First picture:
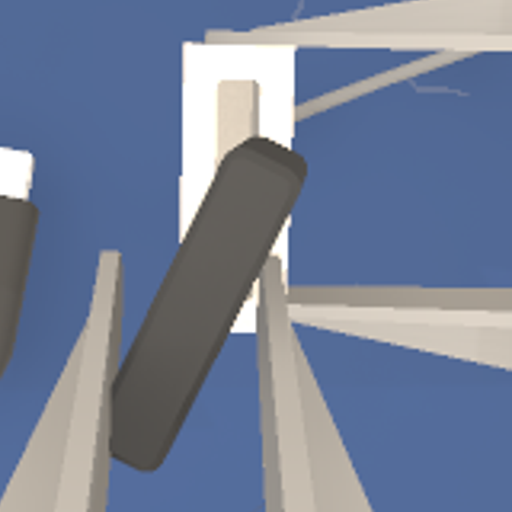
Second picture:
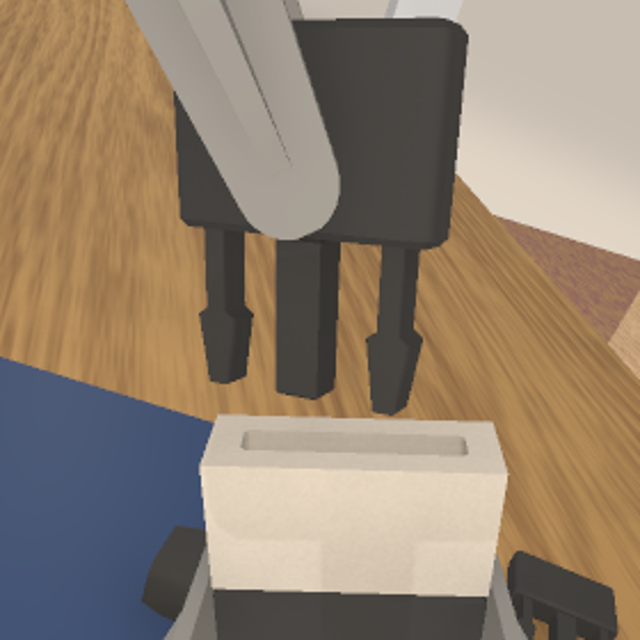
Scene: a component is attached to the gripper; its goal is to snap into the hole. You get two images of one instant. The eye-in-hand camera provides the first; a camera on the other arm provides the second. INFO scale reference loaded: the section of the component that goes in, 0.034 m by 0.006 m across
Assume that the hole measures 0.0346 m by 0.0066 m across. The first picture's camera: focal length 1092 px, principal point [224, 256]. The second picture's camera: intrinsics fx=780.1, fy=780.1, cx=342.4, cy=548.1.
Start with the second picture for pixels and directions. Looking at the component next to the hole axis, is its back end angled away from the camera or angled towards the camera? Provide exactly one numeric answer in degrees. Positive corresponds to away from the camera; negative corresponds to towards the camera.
8

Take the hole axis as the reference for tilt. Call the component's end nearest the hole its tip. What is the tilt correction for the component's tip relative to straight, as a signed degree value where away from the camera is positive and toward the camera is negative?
+8°

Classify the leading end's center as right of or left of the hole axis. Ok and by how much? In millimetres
Left, 7.5 mm

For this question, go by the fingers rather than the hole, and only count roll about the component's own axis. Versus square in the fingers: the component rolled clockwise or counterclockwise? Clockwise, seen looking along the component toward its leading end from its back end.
Clockwise

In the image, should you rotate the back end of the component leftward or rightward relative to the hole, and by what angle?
Leftward, 2°

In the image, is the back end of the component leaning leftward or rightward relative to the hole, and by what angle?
Rightward, 2°

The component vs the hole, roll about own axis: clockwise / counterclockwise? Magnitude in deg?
Clockwise, 25 degrees
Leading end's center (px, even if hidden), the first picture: [233, 249]
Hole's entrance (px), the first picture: [235, 192]
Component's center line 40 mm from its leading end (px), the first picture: [198, 305]
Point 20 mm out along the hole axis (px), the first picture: [241, 212]
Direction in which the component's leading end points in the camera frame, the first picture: [0.11, -0.17, 0.98]
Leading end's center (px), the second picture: [305, 392]
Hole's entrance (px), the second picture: [354, 442]
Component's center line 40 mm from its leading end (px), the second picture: [312, 79]
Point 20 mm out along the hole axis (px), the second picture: [358, 314]
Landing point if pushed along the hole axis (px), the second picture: [305, 440]
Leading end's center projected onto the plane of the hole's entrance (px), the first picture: [232, 239]

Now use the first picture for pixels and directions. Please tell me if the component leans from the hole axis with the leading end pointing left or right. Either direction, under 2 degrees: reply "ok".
Right

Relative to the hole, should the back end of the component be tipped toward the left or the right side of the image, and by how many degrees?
Toward the right side, 8 degrees
